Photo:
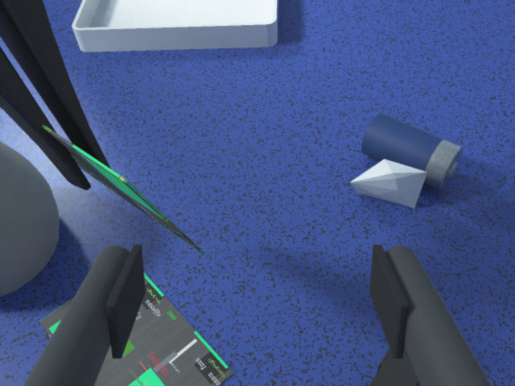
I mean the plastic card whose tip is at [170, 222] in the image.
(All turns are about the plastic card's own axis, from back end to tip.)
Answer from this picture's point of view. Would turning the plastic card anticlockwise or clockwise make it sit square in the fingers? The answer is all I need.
Clockwise
